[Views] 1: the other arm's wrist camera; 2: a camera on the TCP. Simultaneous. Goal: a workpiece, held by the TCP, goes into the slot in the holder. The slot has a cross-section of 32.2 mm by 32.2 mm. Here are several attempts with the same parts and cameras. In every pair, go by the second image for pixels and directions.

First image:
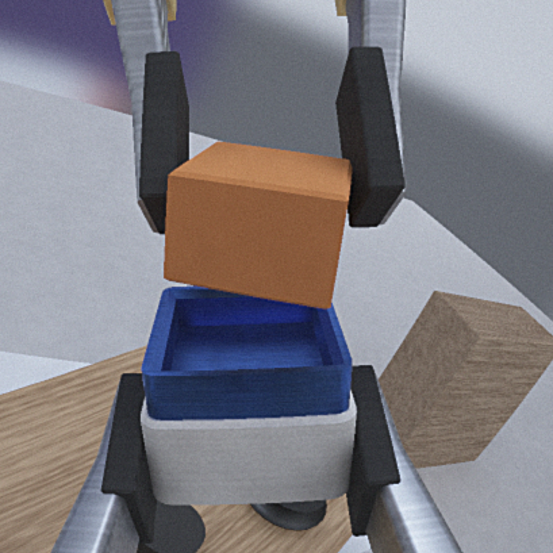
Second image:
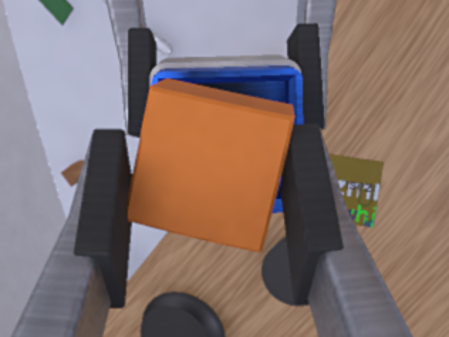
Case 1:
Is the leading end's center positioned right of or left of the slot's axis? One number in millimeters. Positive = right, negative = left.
-3.4
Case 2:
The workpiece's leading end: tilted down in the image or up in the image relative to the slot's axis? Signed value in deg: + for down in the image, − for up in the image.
1
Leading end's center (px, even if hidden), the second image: x=216, y=152

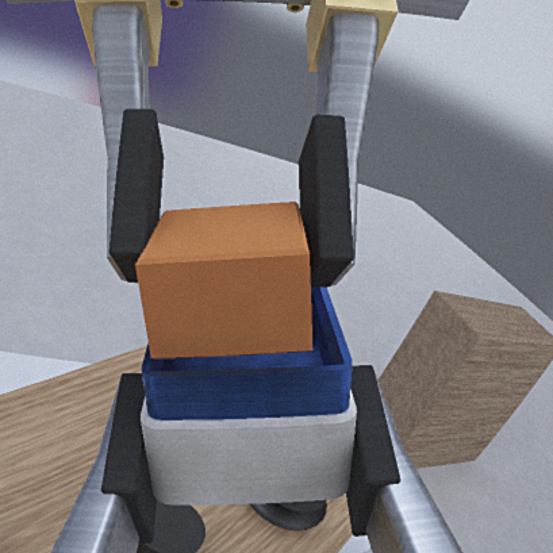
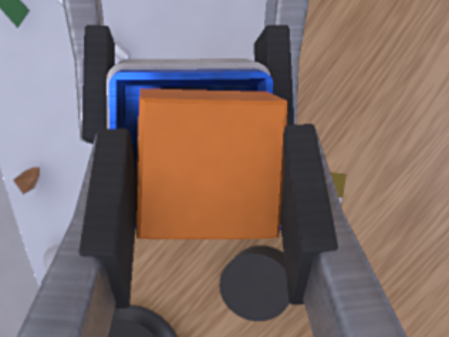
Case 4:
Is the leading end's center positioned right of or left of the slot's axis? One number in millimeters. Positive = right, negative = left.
2.2
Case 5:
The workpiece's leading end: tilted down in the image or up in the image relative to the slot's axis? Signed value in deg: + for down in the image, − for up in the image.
0
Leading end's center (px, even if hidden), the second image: x=201, y=152

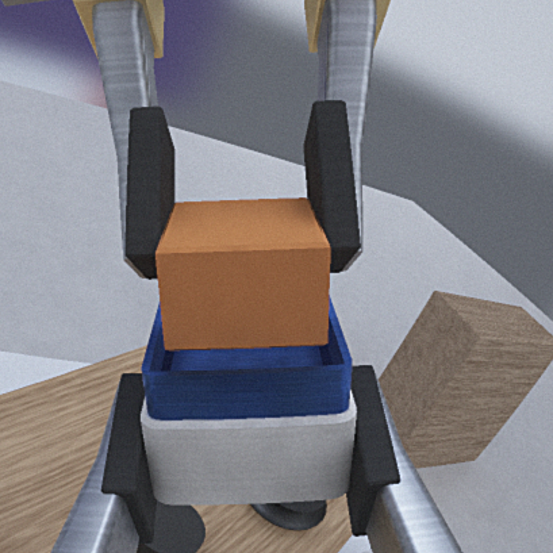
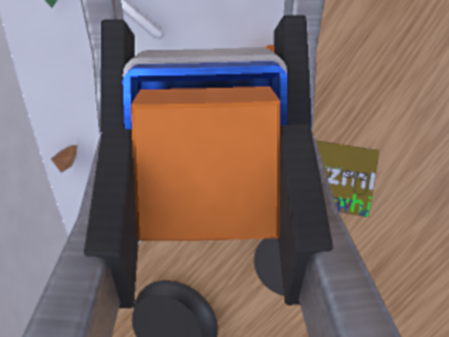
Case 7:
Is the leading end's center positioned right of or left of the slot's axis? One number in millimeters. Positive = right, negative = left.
0.0
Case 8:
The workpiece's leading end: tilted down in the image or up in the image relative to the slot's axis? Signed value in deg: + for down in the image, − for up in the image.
0
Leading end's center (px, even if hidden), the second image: x=206, y=149
